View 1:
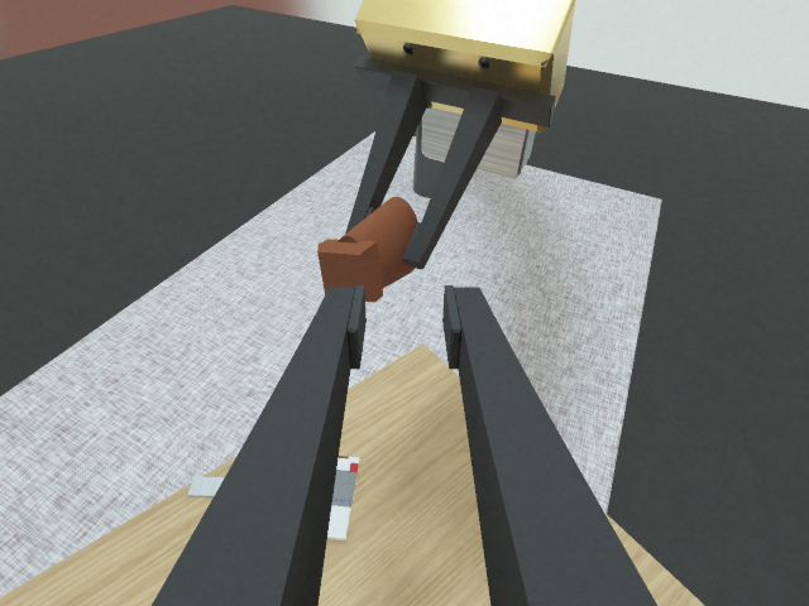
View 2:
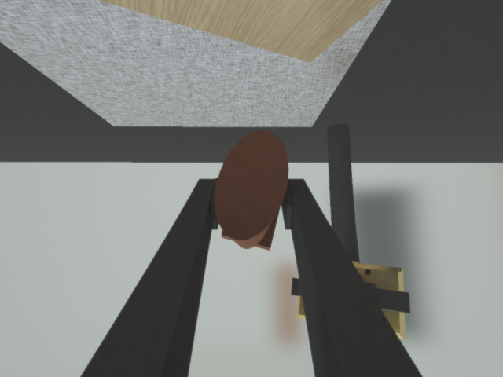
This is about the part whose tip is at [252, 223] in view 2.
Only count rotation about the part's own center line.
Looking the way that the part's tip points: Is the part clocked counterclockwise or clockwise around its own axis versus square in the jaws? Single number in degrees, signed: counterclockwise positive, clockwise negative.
-15

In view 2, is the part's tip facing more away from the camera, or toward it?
away

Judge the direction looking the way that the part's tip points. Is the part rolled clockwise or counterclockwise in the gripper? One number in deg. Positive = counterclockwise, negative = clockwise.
-15
